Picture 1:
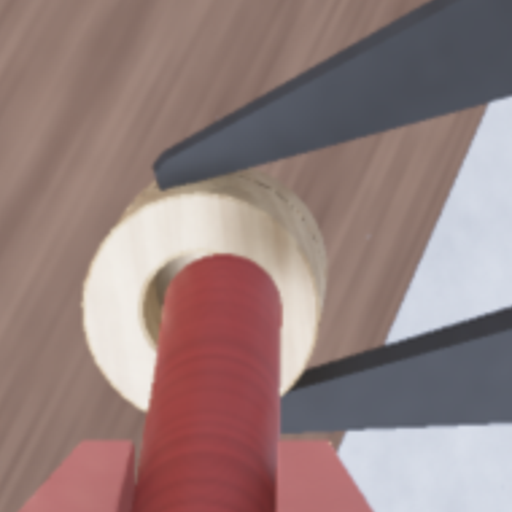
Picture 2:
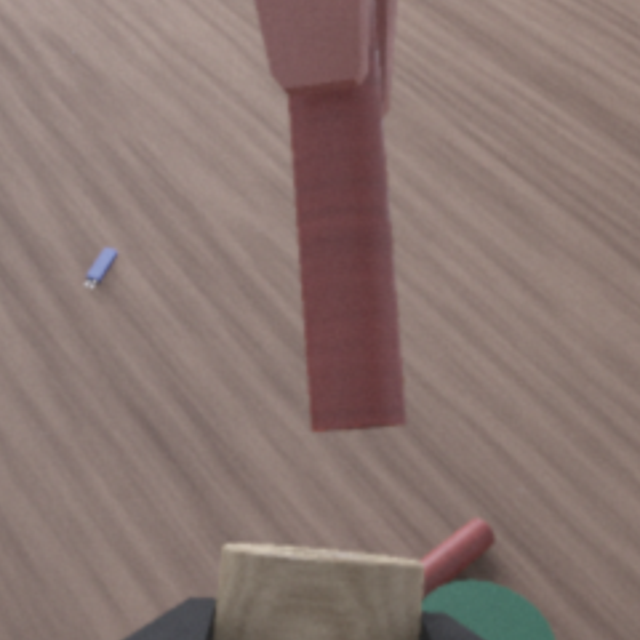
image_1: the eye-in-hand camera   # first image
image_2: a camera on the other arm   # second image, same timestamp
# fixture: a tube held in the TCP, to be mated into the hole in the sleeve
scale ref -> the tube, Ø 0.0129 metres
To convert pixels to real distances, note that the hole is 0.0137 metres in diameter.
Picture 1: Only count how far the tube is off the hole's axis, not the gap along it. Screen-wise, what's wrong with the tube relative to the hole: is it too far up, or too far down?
It's too far up on the screen.

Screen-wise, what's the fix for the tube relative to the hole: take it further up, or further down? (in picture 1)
Take it further down on the screen.

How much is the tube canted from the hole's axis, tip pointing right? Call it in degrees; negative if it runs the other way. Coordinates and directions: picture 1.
-3

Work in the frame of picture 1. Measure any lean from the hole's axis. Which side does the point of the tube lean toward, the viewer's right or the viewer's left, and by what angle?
The viewer's left, 3°

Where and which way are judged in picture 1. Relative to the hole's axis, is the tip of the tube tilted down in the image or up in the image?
up

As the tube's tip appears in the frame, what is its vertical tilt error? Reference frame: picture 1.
Tip tilted up

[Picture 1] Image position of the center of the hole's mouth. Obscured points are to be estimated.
[200, 310]

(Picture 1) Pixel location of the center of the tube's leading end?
[223, 308]

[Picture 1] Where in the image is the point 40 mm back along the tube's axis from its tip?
[208, 472]

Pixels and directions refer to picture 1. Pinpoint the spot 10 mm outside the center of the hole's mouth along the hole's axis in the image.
[191, 331]

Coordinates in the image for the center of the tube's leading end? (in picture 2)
[359, 427]

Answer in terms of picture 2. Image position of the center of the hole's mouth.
[323, 553]

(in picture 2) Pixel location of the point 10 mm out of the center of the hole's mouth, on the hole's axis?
[329, 480]

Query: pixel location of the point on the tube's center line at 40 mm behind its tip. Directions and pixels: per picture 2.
[337, 136]

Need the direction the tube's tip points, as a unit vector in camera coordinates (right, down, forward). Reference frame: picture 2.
[0.07, 0.99, -0.09]

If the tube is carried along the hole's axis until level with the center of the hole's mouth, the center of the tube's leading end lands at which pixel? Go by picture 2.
[347, 557]

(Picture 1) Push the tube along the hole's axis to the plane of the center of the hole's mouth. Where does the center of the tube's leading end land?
[236, 275]

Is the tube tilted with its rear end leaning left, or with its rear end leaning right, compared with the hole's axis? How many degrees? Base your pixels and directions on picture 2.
left, 9 degrees

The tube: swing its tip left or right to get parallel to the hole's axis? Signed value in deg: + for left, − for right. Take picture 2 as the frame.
9

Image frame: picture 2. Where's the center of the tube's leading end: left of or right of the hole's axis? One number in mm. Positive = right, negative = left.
3
